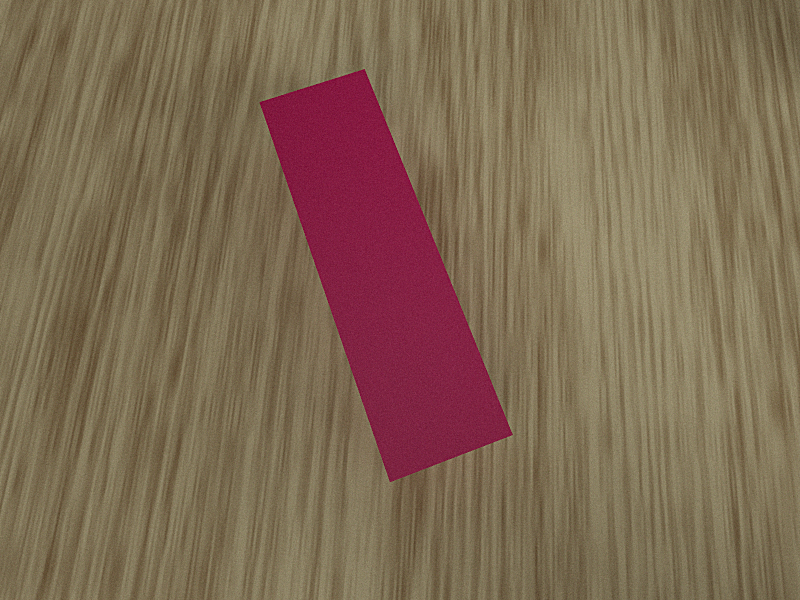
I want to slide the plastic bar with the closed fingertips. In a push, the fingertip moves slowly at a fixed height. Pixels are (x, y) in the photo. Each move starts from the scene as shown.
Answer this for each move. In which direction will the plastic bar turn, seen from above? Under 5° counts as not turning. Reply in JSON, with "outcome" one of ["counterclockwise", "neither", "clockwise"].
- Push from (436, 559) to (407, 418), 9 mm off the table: {"outcome": "neither"}
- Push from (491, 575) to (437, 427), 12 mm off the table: {"outcome": "neither"}
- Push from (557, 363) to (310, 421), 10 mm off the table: {"outcome": "clockwise"}
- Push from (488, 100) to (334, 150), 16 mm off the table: {"outcome": "counterclockwise"}
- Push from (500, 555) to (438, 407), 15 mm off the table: {"outcome": "neither"}
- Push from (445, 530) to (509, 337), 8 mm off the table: {"outcome": "counterclockwise"}
